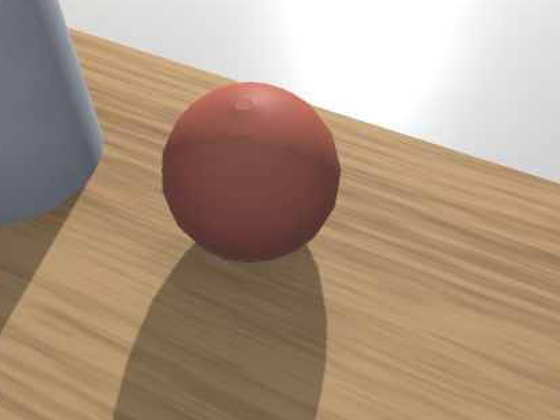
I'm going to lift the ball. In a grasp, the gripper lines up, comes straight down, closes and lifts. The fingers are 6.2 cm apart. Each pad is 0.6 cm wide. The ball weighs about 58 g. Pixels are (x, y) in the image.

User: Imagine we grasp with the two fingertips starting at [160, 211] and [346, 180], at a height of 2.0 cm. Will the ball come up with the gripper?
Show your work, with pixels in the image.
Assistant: Way in: clear.
The fingers overlap it by 3.7 cm from their tips.
Width at the pads: 5.6 cm
Once gripped, the pads press on it head-on.
Weight: about 58 g
Center of mass: [251, 174], 0.2 cm horizontally from the middle of where it's gripped
The pads can hold that.
Answer: Yes
